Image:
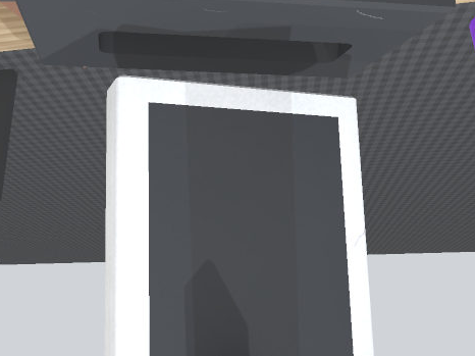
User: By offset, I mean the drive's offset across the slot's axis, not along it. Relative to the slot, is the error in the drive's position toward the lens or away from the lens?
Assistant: Toward the lens

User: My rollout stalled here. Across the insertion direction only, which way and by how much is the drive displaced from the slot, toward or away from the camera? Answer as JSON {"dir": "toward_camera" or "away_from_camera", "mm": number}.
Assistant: {"dir": "toward_camera", "mm": 3.2}

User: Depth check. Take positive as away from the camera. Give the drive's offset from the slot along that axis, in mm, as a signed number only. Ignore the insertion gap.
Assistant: -3.2

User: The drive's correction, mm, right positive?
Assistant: -2.4 mm

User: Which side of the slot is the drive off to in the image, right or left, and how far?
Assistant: Right, 2.4 mm
